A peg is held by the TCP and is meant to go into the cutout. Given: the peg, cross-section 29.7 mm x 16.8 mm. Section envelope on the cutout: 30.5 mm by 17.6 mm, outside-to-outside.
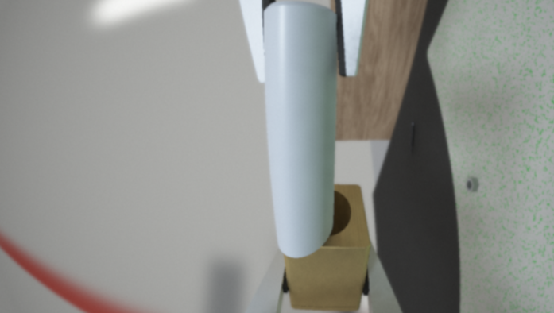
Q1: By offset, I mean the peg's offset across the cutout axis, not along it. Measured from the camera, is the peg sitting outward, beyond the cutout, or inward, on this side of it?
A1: Inward

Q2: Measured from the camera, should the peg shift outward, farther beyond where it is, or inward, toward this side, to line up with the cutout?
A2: Outward

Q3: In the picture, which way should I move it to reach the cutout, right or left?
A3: right

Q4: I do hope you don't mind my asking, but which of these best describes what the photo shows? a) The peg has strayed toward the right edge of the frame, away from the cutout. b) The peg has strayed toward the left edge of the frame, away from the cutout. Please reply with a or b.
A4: b

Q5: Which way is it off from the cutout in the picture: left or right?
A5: Left

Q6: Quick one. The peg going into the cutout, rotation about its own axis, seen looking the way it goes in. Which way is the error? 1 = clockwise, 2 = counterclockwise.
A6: 1

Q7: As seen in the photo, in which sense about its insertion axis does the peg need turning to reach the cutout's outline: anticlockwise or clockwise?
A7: anticlockwise
